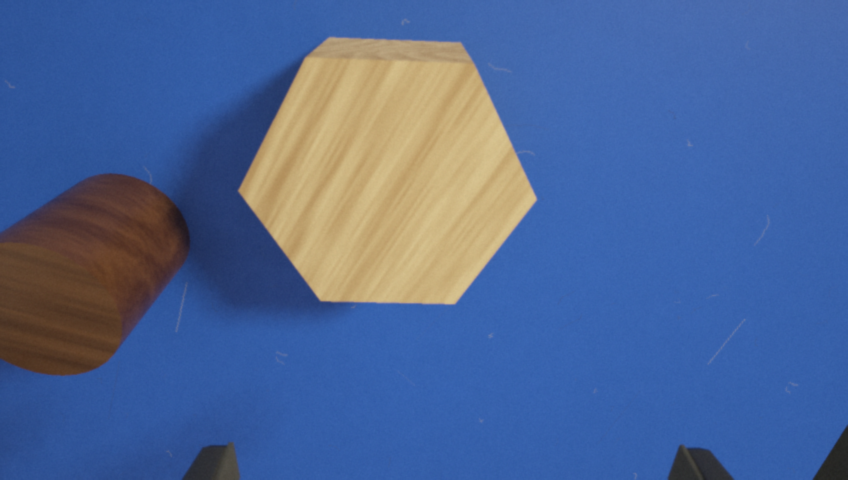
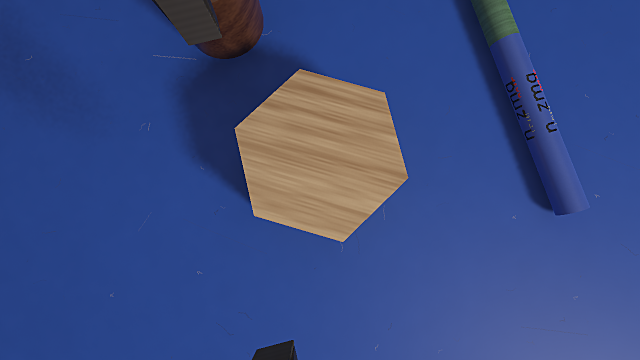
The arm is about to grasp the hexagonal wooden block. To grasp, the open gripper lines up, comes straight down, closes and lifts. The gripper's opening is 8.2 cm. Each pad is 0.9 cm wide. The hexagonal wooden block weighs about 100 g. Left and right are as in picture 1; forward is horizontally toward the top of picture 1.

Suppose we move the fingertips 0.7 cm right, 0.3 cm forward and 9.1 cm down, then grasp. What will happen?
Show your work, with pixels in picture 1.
Open fingertips: [336, 226] and [578, 231]
Their height above the table: 1.4 cm
Way in: a finger hits the hexagonal wooden block at [326, 277].
Answer: A finger hits the hexagonal wooden block on the way in.

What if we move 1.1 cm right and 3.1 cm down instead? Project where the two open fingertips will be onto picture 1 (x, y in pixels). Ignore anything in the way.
[321, 350] and [660, 354]
